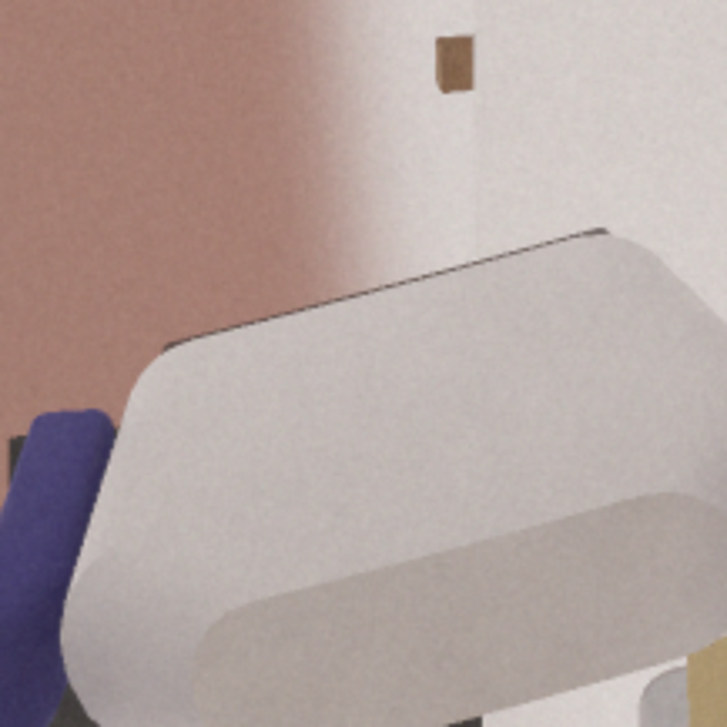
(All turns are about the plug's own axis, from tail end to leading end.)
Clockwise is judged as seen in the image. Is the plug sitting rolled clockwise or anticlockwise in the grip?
Anticlockwise

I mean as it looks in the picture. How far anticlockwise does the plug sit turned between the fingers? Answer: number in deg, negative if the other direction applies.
+10.1

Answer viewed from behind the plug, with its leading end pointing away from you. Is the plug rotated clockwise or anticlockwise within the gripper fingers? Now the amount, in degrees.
10.1° anticlockwise
